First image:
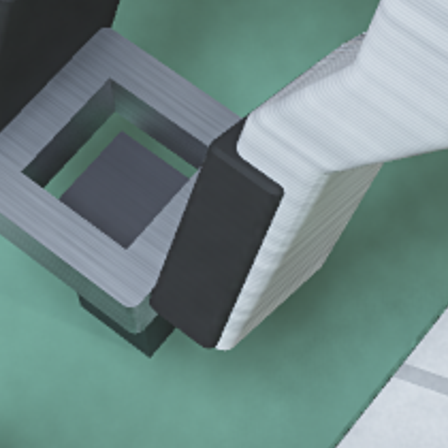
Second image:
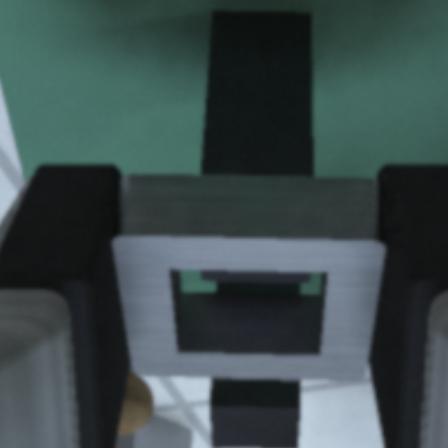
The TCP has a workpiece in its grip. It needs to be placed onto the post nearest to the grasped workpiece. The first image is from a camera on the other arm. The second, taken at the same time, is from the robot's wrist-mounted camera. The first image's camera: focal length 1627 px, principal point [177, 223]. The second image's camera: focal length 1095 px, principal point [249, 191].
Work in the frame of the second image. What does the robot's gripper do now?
It's lined up and straight, so guide it straight on.
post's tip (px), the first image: [127, 194]
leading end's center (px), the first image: [122, 193]
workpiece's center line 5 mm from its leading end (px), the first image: [120, 174]
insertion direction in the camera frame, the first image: [0.04, 0.42, 0.90]
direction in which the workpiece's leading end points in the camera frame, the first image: [0.04, 0.42, 0.90]
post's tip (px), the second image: [255, 249]
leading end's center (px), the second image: [250, 252]
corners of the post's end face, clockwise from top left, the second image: [197, 213], [314, 215], [310, 283], [201, 281]
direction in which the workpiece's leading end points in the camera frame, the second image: [0.03, -0.77, 0.64]
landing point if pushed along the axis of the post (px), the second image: [250, 251]
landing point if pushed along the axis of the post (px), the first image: [123, 193]
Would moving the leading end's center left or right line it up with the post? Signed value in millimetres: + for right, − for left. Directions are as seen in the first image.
0.6
